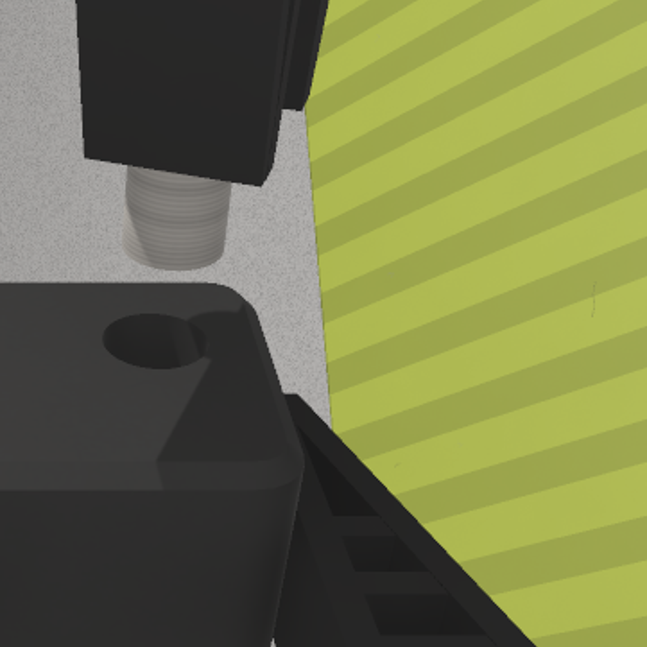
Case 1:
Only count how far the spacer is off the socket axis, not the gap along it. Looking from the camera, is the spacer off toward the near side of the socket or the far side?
Far side

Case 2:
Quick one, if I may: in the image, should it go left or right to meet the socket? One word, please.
left

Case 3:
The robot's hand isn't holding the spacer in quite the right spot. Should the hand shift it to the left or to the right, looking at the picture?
It should shift it to the left.

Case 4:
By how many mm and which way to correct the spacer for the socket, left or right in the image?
1 mm left
